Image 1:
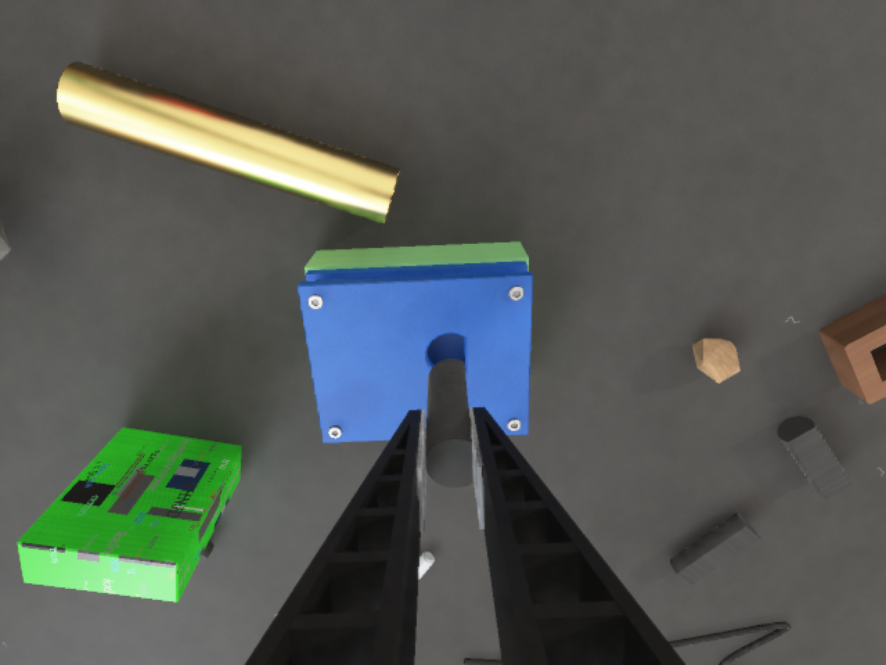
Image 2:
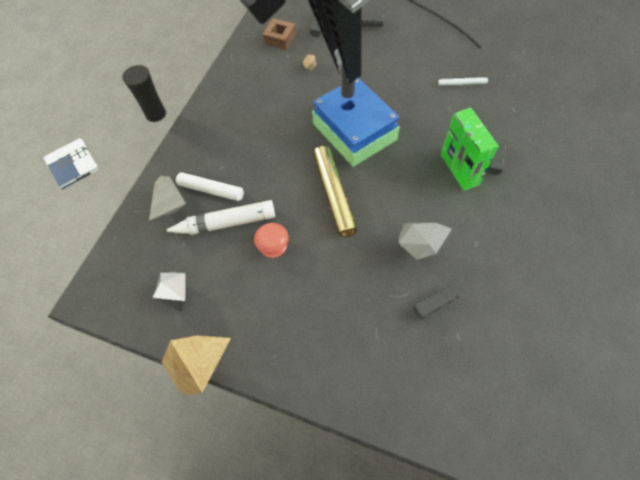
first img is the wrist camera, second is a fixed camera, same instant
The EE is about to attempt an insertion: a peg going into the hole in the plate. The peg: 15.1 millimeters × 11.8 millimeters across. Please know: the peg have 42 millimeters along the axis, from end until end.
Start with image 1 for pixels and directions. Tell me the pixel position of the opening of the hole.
[450, 355]
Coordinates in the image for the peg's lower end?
[451, 379]
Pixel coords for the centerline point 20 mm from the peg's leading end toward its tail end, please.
[453, 414]
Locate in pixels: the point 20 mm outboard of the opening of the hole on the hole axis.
[452, 384]
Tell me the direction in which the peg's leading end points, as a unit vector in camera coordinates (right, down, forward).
[-0.01, -0.42, 0.91]
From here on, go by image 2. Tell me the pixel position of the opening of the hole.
[347, 104]
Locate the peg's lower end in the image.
[347, 93]
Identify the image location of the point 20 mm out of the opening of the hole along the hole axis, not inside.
[347, 91]
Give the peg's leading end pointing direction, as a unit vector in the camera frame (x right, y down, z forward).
[0.04, 0.45, 0.89]
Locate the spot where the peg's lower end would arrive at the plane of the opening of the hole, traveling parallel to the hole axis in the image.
[347, 104]
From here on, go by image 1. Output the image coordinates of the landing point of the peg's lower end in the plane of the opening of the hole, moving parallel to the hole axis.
[450, 355]
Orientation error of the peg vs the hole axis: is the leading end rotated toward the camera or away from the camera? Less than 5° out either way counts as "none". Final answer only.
none
